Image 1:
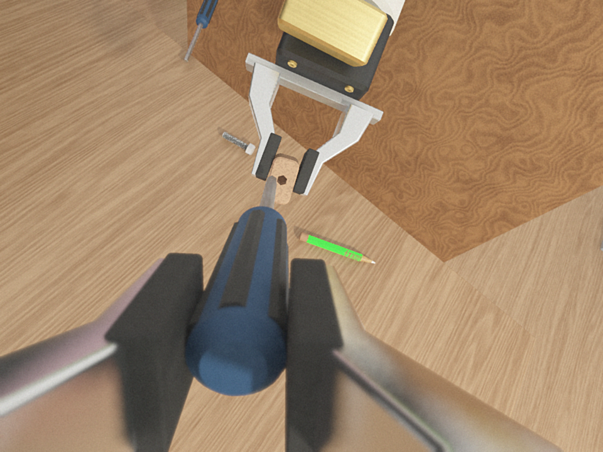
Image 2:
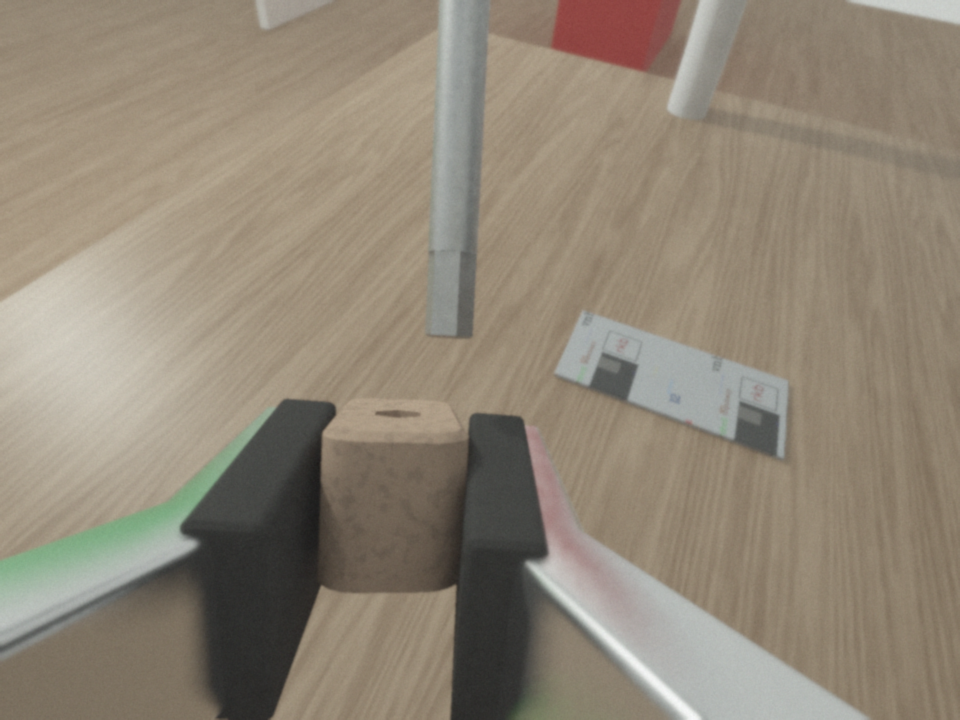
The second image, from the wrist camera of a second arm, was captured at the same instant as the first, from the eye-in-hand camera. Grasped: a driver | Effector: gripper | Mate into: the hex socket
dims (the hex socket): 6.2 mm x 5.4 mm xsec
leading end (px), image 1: (272, 180)
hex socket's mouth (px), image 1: (282, 180)
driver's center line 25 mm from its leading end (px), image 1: (269, 191)
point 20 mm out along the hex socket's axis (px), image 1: (281, 188)
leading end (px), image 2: (448, 338)
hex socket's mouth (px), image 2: (397, 413)
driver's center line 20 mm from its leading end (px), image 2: (456, 168)
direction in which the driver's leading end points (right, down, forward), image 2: [-0.05, 1.00, 0.05]
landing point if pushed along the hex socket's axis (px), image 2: (444, 415)
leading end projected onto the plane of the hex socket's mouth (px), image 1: (272, 176)

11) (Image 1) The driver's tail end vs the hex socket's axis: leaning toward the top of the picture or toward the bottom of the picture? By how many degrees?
0 deg

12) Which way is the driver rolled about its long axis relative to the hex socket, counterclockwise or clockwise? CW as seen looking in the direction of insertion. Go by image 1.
counterclockwise

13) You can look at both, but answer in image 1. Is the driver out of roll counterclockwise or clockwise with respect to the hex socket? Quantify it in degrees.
13 deg counterclockwise

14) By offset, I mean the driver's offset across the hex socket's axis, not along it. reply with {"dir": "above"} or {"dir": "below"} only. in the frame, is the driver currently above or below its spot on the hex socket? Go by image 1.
{"dir": "above"}
